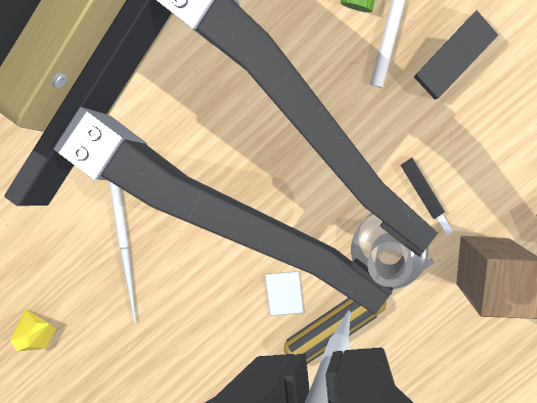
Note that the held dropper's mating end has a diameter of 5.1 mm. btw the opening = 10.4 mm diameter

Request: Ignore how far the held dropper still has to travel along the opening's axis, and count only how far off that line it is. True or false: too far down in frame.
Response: True
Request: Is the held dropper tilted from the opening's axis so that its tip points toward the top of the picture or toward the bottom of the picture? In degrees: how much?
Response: 0 deg
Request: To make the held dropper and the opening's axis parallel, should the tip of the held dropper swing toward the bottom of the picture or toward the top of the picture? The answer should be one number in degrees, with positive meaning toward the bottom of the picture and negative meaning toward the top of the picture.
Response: 0
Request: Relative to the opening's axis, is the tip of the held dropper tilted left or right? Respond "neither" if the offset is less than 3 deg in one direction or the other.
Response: neither
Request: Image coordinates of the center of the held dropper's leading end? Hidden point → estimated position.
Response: (349,311)
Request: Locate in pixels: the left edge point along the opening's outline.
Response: (374,264)
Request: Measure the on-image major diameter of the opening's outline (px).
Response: 31
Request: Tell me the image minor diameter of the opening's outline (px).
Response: 30
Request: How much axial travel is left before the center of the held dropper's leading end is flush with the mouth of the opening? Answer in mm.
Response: Unclear when looking along the axis: about 0 to 20 mm. A side view would help.
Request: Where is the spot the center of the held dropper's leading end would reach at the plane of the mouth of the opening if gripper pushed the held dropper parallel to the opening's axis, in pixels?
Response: (349,311)
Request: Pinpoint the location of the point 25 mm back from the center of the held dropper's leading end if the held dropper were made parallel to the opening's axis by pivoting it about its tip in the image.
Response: (344,326)
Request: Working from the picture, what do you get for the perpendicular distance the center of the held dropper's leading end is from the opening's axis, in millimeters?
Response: 21
